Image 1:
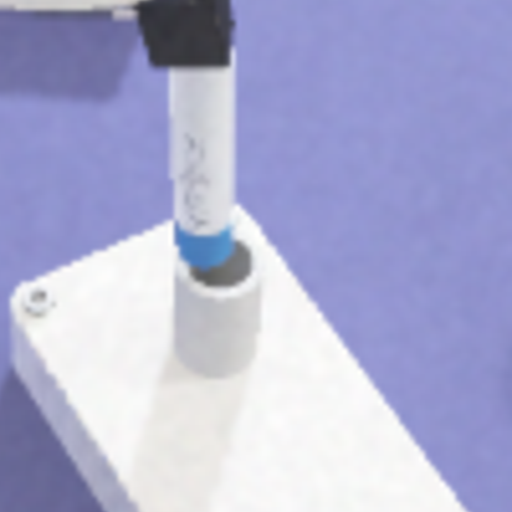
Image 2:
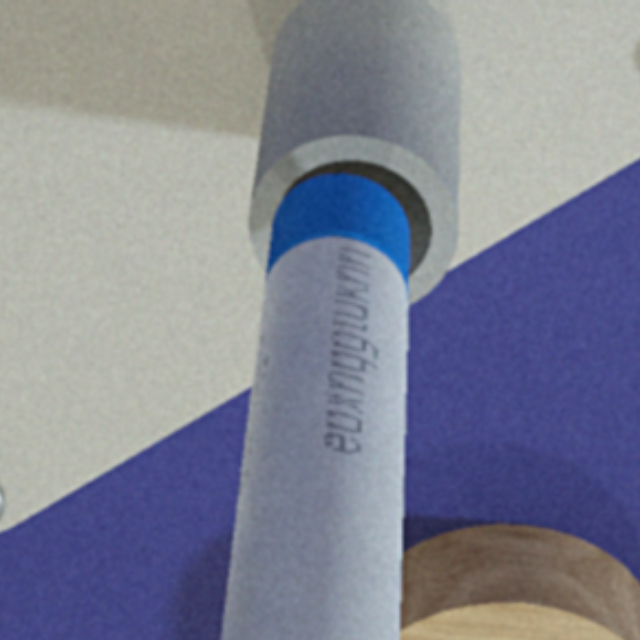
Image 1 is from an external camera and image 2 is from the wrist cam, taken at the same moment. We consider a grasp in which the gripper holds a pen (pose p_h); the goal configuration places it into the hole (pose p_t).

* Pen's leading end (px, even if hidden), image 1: (204, 248)
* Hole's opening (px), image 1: (219, 261)
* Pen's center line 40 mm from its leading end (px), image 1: (201, 99)
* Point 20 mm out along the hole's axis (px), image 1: (223, 192)
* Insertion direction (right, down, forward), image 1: [0.00, 0.59, 0.81]
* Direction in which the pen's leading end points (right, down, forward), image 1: [0.04, 0.60, 0.80]
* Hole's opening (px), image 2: (353, 229)
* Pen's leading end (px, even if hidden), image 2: (340, 229)
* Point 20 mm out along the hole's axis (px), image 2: (341, 381)
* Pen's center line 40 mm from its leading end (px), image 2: (316, 555)
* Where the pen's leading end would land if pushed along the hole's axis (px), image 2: (343, 197)
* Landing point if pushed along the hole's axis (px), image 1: (203, 263)
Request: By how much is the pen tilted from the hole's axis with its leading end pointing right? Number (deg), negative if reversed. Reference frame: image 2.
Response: 0
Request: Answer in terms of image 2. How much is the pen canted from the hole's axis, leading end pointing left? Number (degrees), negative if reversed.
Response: 0
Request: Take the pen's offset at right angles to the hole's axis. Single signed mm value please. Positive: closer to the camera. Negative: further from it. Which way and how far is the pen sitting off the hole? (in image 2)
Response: 3
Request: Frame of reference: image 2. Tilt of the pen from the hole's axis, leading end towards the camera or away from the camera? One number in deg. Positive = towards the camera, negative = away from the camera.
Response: -3
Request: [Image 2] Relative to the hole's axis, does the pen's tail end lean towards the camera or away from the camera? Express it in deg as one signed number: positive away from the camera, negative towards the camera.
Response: -3
